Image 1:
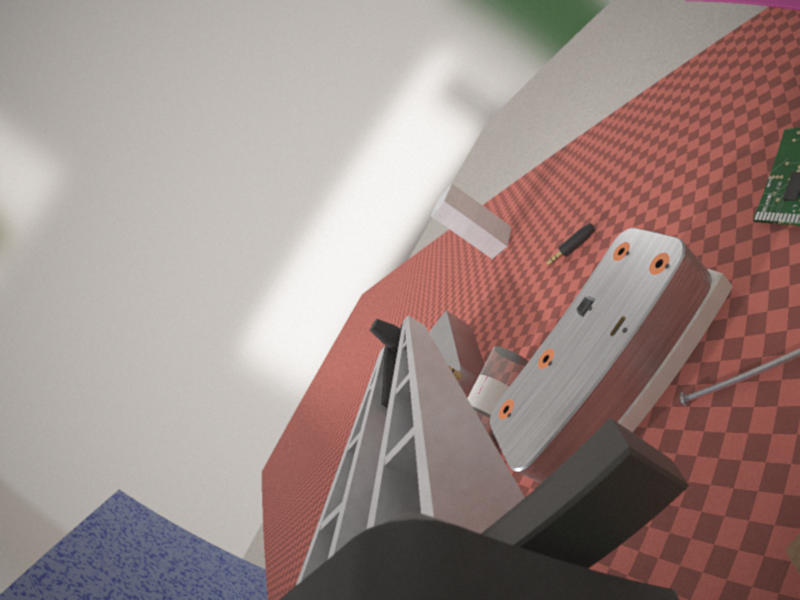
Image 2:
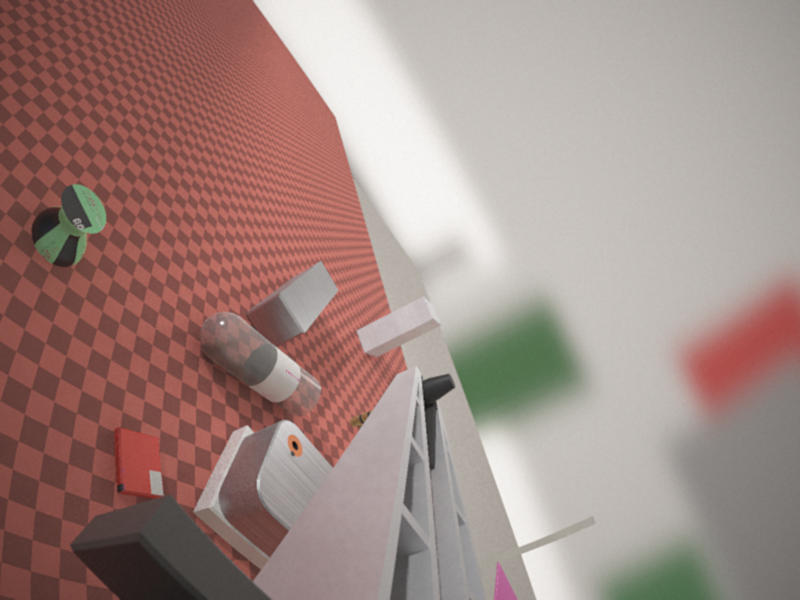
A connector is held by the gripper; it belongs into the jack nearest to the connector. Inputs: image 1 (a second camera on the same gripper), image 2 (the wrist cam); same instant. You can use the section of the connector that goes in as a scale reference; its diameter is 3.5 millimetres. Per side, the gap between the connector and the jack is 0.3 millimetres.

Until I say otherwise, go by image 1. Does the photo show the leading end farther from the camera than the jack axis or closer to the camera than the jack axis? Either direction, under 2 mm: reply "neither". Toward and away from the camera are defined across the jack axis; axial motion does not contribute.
neither
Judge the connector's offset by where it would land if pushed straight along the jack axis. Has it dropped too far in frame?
No
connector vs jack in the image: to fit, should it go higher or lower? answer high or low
low
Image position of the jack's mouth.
[506, 409]
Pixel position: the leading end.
[460, 377]
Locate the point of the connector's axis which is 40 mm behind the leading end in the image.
[374, 325]
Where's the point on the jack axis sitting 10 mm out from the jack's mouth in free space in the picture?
[488, 398]
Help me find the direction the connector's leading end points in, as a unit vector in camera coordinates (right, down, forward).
[0.82, 0.53, 0.21]
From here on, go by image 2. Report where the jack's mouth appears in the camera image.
[295, 445]
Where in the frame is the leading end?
[351, 423]
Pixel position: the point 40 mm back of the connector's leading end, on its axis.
[451, 381]
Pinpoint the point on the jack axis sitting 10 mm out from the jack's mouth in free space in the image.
[315, 437]
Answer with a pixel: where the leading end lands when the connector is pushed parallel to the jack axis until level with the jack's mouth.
[297, 445]
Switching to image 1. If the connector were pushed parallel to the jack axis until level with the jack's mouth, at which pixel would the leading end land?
[507, 405]
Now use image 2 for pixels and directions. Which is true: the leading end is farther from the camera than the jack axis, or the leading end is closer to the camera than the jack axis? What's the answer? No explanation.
farther
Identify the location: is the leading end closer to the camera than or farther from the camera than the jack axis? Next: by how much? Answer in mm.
farther, 1.9 mm
